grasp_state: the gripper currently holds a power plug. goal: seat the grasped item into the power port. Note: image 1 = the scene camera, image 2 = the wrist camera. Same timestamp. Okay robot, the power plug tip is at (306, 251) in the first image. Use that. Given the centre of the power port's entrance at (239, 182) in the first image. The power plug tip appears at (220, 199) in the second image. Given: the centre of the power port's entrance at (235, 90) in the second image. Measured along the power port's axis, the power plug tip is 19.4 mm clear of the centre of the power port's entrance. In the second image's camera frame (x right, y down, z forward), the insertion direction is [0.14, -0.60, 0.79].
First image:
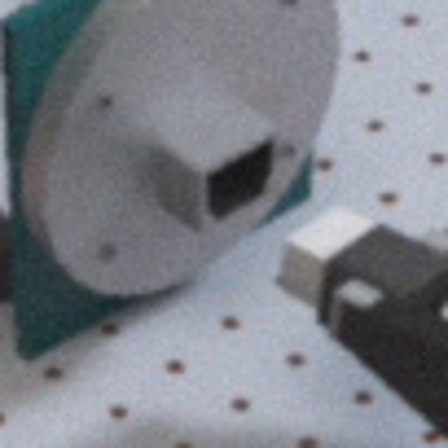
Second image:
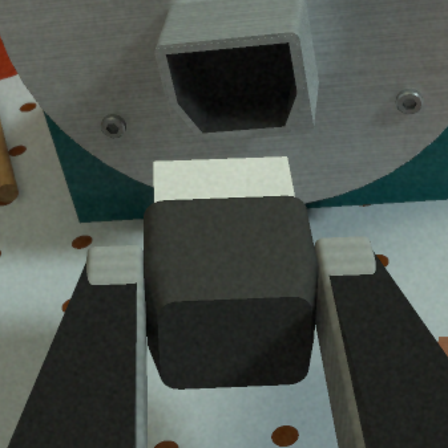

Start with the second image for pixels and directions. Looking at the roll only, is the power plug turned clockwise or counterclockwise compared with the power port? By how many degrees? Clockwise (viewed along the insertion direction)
Clockwise, 10 deg
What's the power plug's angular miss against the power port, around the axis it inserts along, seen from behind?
10 degrees clockwise
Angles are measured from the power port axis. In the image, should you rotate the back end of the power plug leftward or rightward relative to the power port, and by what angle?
Leftward, 10°
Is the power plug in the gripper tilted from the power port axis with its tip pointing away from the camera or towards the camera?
Away
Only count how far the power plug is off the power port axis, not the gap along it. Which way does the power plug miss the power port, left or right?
right
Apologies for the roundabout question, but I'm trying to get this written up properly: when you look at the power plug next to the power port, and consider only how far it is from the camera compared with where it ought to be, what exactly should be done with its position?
Move it closer to the camera
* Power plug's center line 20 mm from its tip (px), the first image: (392, 295)
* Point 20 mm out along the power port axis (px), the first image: (310, 233)
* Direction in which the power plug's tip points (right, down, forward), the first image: [-0.78, -0.43, 0.45]
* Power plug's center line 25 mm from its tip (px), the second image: (233, 332)
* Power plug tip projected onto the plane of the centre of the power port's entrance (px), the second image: (237, 117)
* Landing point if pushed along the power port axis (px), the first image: (237, 202)
